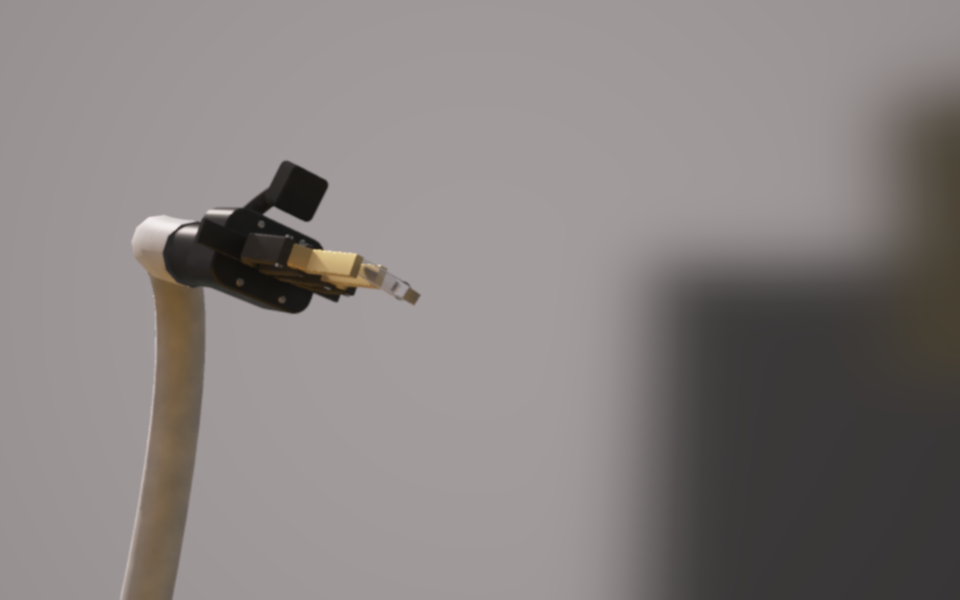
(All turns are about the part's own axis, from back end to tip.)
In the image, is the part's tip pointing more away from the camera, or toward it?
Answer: Toward
